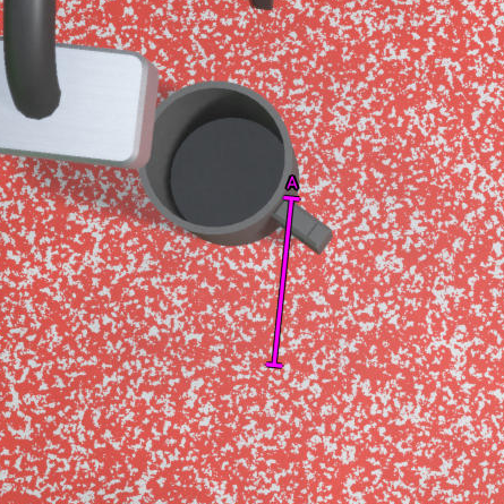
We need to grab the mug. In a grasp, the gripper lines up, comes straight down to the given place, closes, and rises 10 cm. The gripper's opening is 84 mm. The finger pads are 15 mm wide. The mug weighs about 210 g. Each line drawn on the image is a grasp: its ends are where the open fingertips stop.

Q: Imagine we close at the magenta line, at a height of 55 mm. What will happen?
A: A finger hits the mug on the way in.
